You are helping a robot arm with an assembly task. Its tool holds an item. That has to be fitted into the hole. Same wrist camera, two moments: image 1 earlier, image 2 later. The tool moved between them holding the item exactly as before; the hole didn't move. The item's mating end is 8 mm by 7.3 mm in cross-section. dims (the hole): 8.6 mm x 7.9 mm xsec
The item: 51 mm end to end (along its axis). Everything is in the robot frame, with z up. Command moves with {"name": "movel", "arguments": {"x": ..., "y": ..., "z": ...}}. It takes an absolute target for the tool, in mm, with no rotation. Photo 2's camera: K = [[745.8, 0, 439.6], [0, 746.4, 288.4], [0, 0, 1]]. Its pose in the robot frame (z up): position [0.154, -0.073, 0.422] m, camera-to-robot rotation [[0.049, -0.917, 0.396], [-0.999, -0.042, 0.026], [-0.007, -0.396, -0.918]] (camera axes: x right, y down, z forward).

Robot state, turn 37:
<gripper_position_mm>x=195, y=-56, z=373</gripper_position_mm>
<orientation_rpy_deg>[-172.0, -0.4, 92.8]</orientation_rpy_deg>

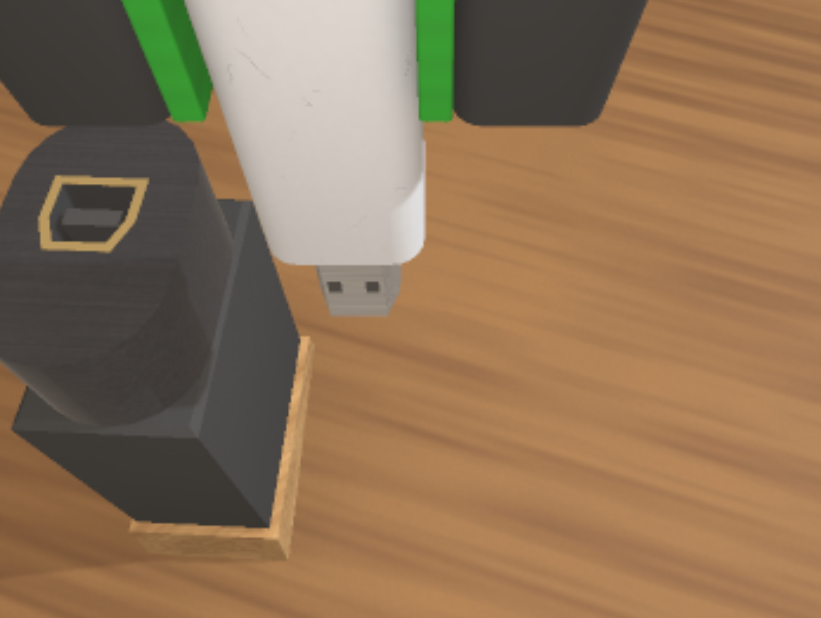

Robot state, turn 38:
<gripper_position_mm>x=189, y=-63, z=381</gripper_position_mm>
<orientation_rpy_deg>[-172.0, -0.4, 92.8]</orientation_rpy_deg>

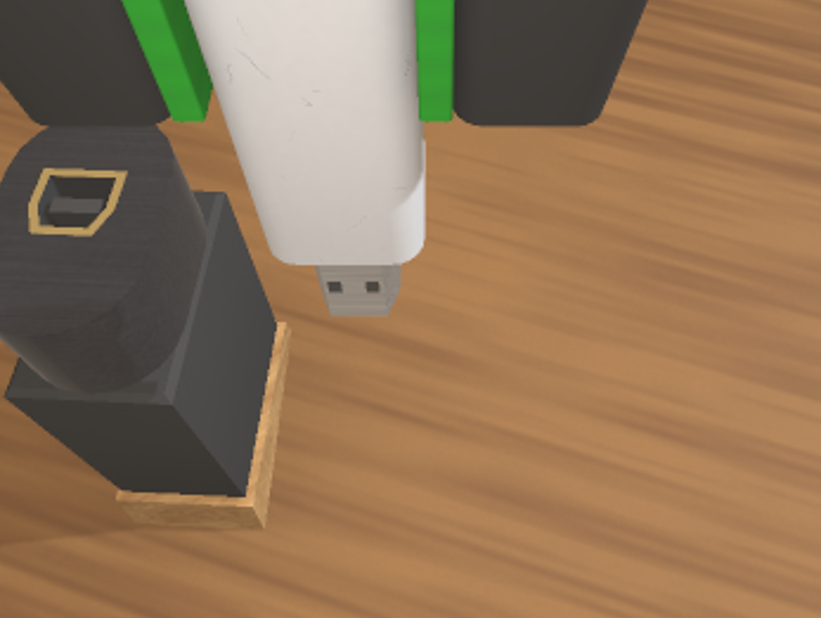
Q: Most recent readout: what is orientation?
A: [-172.0, -0.4, 92.8]

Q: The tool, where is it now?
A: x=189, y=-63, z=381
